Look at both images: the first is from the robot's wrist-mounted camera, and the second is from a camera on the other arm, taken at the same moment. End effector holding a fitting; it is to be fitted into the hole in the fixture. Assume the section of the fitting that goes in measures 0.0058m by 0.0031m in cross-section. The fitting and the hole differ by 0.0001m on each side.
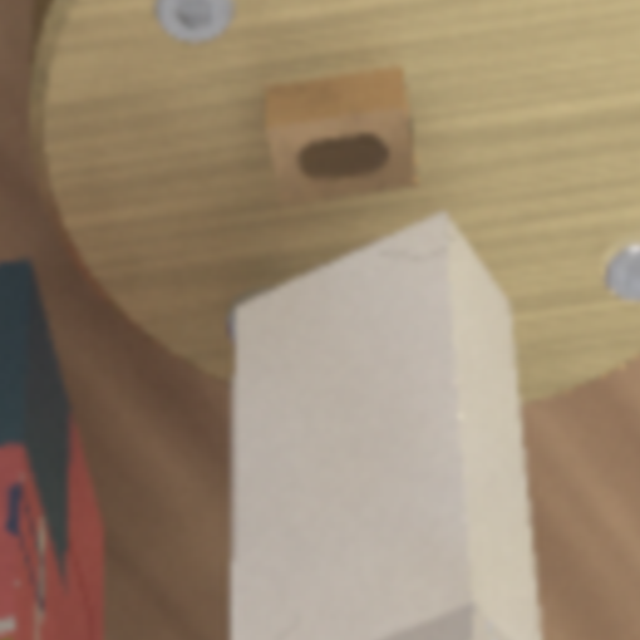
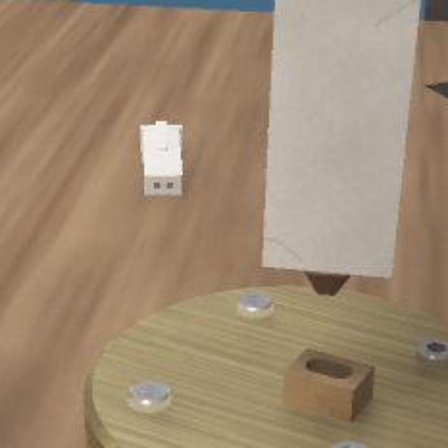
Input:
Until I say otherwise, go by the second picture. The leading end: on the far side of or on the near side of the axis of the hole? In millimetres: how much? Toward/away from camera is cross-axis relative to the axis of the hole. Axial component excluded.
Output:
far side, 1 mm
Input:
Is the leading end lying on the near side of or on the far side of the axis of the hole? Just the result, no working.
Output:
far side
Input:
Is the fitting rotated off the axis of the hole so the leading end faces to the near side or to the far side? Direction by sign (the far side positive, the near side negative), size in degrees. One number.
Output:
1
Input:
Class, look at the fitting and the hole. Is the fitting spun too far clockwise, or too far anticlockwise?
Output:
anticlockwise
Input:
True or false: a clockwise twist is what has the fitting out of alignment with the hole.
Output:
False
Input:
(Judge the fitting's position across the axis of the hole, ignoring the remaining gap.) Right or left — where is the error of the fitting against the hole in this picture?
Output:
Left
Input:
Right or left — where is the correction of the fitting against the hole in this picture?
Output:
Right
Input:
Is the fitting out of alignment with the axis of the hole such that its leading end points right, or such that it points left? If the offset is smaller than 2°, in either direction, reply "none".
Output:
none
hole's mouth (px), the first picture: (343, 157)
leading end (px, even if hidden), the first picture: (370, 255)
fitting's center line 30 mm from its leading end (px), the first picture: (384, 590)
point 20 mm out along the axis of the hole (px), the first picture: (359, 353)
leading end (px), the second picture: (326, 292)
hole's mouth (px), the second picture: (329, 368)
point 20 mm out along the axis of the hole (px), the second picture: (336, 219)
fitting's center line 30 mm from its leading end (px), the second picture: (344, 49)
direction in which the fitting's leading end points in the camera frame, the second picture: [-0.06, 0.87, 0.49]
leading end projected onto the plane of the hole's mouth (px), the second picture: (322, 363)
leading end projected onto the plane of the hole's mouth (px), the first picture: (362, 162)
